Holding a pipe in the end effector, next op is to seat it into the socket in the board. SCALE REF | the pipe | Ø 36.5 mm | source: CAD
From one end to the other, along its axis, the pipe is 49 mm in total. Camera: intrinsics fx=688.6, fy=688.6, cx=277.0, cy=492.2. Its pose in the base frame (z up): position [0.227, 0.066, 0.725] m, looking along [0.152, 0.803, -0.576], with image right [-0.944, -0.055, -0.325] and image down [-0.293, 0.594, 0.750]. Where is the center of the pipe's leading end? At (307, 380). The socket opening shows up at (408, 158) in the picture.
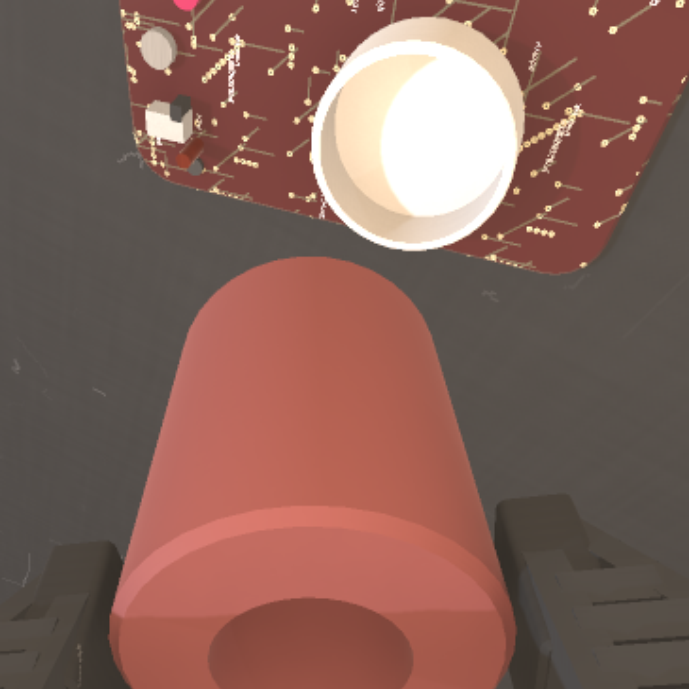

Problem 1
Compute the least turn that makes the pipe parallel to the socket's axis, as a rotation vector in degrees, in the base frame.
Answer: [-13, 16, 0]
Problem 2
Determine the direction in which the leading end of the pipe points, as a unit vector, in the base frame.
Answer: [0.28, 0.23, -0.93]
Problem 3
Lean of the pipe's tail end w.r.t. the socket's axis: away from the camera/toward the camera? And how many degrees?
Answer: toward, 17 deg
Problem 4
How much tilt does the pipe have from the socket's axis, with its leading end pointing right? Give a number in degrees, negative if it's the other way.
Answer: -13
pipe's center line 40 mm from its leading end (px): (309, 590)
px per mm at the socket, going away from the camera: 4.9
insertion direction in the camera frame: [0.33, -0.75, 0.58]
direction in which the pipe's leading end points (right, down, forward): [0.03, -0.65, 0.76]
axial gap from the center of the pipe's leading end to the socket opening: 69.1 mm
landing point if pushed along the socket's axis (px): (410, 156)
